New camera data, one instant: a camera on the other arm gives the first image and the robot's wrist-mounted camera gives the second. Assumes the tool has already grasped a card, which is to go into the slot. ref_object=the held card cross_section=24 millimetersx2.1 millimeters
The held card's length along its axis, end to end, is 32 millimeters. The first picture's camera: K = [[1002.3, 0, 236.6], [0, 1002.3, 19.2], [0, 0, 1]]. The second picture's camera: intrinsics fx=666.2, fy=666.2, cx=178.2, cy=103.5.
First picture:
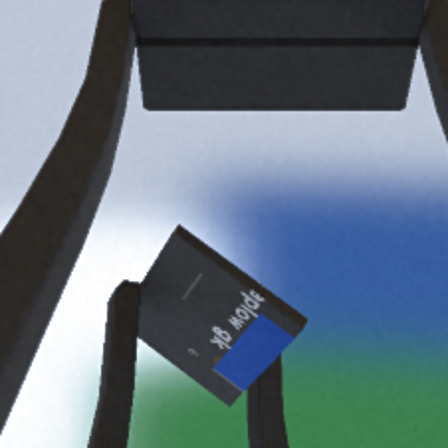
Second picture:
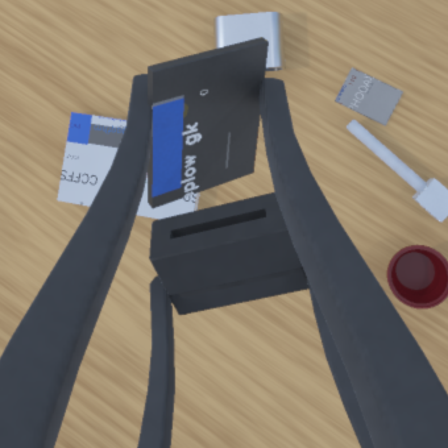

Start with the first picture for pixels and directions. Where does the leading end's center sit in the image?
[240, 275]
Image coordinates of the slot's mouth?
[273, 72]
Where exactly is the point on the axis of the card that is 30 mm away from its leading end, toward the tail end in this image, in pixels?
[178, 355]
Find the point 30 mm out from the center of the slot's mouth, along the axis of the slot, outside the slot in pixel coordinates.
[268, 188]
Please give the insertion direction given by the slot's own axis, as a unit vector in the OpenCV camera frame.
[0.00, -0.67, -0.74]
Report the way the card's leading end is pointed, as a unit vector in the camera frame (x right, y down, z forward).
[0.35, -0.63, -0.70]
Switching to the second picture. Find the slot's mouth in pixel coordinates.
[217, 223]
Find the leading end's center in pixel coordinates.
[202, 188]
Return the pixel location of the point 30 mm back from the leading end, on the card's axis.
[209, 62]
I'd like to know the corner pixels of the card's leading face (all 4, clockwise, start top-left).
[147, 203], [248, 167], [253, 173], [152, 209]
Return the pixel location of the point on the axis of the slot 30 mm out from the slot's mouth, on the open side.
[178, 132]
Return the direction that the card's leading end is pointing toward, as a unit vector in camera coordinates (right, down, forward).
[-0.02, 0.82, 0.57]
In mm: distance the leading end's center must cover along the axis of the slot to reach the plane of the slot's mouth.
27 mm
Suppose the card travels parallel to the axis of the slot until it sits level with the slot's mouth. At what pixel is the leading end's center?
[238, 273]
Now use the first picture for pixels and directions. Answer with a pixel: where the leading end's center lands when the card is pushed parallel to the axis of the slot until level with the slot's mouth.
[241, 175]
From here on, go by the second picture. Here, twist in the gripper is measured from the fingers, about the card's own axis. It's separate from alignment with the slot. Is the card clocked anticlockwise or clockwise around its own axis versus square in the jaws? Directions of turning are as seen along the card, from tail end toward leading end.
anticlockwise
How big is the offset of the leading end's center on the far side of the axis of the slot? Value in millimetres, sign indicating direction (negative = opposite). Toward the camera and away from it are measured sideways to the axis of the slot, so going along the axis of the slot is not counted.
-18
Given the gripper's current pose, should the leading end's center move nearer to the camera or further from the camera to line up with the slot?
further
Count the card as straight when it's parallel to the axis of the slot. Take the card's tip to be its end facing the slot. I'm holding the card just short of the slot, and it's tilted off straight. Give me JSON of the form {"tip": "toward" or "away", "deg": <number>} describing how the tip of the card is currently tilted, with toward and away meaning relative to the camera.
{"tip": "away", "deg": 6}
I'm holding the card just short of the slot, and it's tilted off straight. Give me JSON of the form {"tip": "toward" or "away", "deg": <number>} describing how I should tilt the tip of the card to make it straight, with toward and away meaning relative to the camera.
{"tip": "toward", "deg": 6}
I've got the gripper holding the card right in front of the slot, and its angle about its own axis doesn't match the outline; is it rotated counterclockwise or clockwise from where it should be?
It's rotated 30° counterclockwise from where it should be.
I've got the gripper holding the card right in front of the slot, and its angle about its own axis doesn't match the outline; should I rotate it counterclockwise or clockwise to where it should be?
Rotate it 30° clockwise.
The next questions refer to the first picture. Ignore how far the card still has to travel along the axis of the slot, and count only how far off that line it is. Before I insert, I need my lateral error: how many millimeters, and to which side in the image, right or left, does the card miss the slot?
4 mm, left
